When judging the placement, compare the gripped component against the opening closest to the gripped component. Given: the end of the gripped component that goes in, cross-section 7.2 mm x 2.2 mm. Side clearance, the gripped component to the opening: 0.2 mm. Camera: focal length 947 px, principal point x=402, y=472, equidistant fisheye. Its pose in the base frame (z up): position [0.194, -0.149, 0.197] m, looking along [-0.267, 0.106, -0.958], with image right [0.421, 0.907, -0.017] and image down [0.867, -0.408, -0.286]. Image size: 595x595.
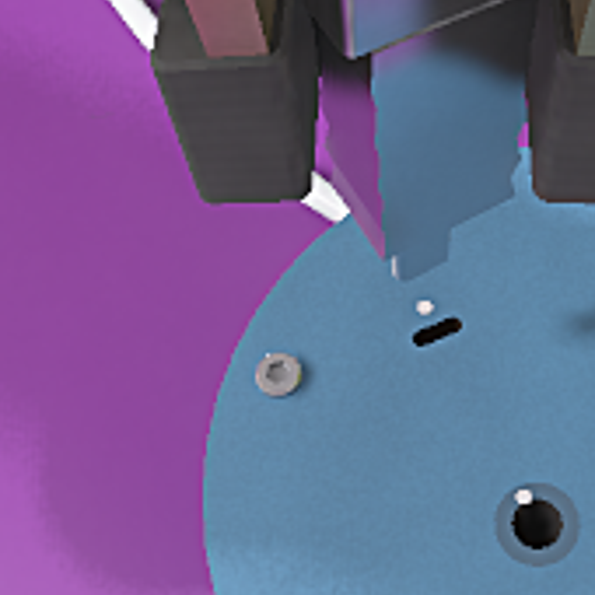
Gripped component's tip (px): x=422, y=265
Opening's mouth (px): x=437, y=331
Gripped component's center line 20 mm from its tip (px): x=422, y=168
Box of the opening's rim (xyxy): [412, 316, 461, 346]
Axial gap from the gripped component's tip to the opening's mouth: 23.9 mm
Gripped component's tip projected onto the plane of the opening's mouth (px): x=422, y=347
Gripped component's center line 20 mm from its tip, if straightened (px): x=422, y=168
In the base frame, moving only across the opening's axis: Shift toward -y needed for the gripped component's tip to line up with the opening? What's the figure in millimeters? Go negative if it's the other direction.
-3.0
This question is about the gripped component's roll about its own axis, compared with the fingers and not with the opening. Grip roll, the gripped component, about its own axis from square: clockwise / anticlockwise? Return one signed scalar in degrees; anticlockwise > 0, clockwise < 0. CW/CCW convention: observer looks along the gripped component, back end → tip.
+30.9
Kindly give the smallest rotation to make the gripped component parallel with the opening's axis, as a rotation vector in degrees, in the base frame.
[0, 0, 0]
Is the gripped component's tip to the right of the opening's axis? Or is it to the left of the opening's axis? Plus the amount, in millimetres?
2.1 mm left
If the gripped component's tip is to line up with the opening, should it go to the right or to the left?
Right
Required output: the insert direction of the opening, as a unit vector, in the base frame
[0.00, 0.00, -1.00]
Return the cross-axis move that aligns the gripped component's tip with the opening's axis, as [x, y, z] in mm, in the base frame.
[-1.3, 3.0, 0.0]
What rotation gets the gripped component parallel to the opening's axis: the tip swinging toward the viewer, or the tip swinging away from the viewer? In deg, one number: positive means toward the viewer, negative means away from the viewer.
0.0
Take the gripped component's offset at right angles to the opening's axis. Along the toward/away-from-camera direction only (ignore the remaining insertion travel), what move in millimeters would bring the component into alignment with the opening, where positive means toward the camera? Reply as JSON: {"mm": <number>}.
{"mm": -2.6}
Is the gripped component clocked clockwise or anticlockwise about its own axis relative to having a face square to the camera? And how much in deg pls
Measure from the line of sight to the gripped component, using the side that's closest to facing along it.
30.9 degrees anticlockwise
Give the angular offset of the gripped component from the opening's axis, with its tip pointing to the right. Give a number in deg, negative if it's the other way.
0.0
